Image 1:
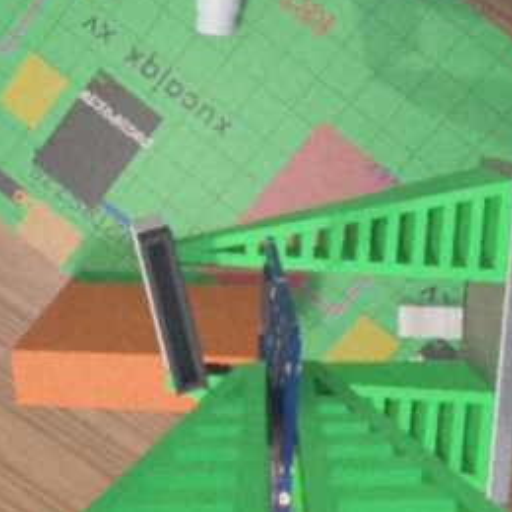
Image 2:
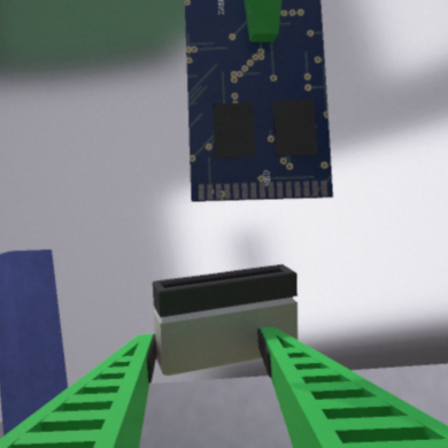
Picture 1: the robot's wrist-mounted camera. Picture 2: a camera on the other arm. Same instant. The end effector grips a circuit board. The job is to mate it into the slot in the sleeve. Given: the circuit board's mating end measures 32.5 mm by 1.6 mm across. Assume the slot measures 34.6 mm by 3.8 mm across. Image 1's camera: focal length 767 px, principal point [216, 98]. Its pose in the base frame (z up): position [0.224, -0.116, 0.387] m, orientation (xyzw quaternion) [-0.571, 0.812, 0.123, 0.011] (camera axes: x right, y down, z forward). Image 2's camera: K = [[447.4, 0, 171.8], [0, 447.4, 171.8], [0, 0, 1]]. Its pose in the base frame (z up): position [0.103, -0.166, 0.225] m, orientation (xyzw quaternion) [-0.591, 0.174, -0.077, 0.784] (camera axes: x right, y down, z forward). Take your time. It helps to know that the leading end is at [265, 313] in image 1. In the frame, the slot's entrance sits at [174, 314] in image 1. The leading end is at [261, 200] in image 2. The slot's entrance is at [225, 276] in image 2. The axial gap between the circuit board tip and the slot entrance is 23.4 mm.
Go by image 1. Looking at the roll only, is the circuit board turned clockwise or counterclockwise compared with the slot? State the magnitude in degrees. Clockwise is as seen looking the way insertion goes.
17° clockwise

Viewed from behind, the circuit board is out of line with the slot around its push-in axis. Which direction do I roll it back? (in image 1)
Counterclockwise

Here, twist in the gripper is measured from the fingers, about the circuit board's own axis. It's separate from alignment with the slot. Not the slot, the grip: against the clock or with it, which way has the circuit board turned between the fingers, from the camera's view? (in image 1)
with

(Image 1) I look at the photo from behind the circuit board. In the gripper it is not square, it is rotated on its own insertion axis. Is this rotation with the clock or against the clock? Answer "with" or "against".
with

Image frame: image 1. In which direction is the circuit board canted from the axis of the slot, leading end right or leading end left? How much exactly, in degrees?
13° right

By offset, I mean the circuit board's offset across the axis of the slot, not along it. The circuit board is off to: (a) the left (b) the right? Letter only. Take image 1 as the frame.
b

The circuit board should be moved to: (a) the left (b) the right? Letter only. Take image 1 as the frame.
a

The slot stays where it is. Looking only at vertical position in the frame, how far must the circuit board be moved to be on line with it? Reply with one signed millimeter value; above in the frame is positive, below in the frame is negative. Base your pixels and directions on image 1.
-7 mm

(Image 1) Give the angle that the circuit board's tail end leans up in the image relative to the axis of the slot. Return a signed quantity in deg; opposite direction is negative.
1
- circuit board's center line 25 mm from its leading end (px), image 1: [271, 358]
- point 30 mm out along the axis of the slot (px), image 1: [197, 364]
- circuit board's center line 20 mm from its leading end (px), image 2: [257, 115]
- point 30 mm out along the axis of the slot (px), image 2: [221, 166]
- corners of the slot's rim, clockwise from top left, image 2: [161, 282], [280, 266], [286, 270], [164, 287]
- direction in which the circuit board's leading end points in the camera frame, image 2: [0.03, 0.99, -0.10]
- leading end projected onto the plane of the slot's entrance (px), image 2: [263, 297]
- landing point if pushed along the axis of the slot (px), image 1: [239, 281]

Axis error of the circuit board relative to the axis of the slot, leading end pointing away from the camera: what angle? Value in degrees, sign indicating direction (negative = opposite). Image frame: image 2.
-13

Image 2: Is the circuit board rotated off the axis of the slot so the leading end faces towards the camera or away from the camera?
towards
